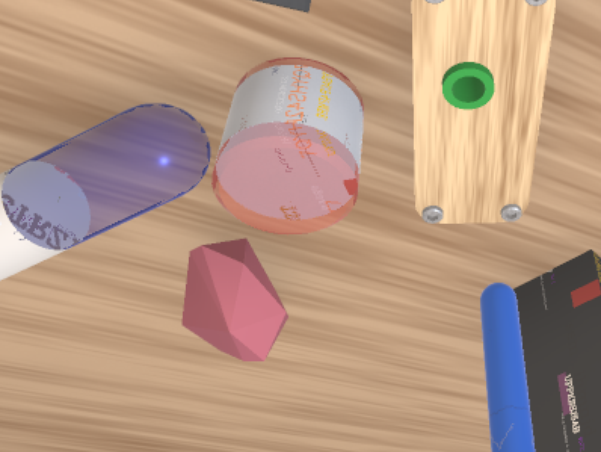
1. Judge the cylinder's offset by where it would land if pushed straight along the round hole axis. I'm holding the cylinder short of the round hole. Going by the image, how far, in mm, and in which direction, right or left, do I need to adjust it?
2.4 mm, left
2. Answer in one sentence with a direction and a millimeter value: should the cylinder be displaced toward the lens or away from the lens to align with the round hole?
It should be displaced 0.9 mm away from the lens.
